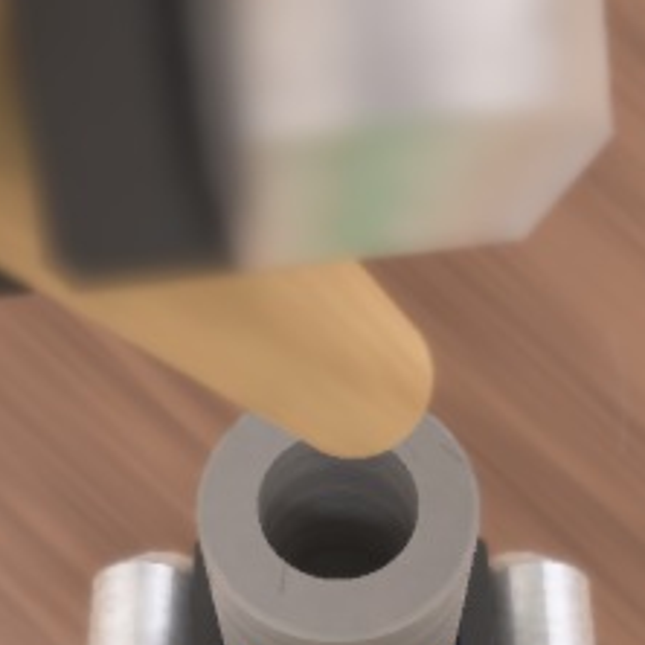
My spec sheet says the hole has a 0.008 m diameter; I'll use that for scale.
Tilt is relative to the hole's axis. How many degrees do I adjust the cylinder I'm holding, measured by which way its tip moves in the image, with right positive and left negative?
-14°

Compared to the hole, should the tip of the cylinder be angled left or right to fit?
Left.

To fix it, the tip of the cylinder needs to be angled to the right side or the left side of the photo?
It needs to be angled to the left side.

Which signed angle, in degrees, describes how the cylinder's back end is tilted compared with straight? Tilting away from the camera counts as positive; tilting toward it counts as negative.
-17°

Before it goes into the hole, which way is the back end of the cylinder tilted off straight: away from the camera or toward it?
The back end is tilted 17° toward the camera.

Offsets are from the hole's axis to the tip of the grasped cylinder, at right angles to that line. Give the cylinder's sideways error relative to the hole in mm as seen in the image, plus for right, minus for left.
+1 mm

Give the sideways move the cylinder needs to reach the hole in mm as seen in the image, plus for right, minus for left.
-1 mm
